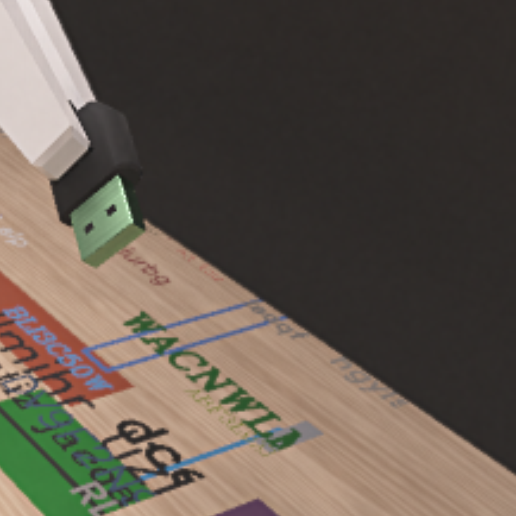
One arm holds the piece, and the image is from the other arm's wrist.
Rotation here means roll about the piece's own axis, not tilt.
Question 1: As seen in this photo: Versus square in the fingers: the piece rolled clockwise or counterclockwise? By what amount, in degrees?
Counterclockwise, 7°
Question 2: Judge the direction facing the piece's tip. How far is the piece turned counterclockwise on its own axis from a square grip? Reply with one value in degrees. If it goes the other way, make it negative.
+7
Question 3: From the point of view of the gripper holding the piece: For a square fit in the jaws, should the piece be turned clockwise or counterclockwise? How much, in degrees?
Counterclockwise, 7°
